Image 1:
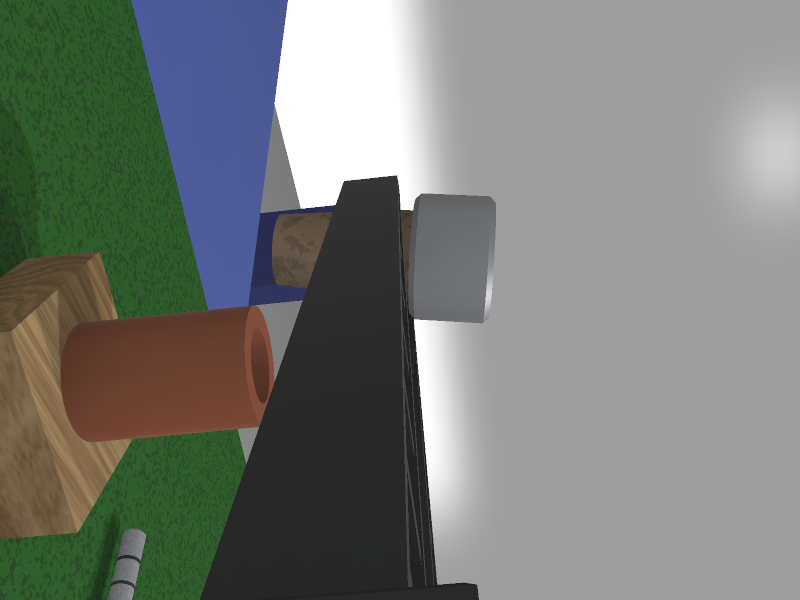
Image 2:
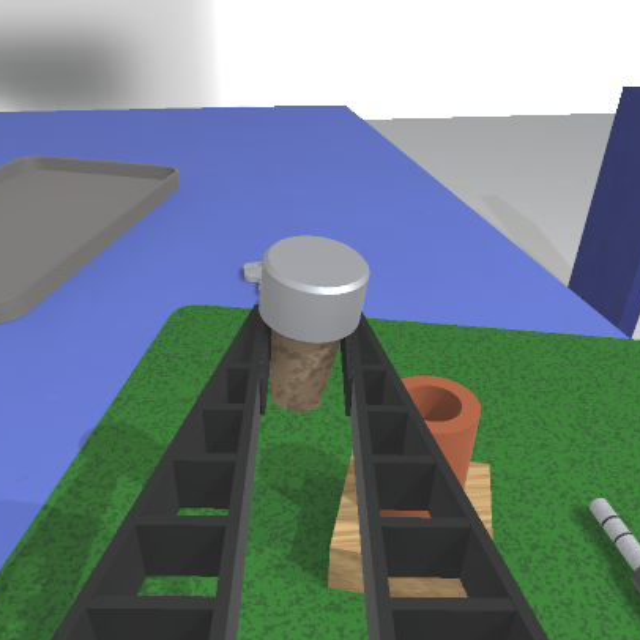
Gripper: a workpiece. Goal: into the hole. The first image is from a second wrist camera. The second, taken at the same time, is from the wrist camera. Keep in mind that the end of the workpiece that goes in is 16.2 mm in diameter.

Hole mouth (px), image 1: [260, 365]
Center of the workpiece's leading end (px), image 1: [280, 249]
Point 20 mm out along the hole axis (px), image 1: [348, 357]
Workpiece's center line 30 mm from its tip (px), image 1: [445, 258]
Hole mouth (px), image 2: [431, 402]
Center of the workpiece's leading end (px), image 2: [296, 394]
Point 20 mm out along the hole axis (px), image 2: [441, 342]
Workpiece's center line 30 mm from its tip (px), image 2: [312, 293]
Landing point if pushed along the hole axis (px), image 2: [296, 436]
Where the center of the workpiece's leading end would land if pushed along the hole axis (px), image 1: [206, 257]

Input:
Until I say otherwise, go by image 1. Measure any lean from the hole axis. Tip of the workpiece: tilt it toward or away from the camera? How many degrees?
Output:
Toward, 2°

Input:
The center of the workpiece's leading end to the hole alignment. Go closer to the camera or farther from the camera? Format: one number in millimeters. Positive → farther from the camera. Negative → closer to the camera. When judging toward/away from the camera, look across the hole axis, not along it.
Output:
34.0

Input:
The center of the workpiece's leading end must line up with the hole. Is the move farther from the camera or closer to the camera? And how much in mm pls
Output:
Farther, 34.0 mm
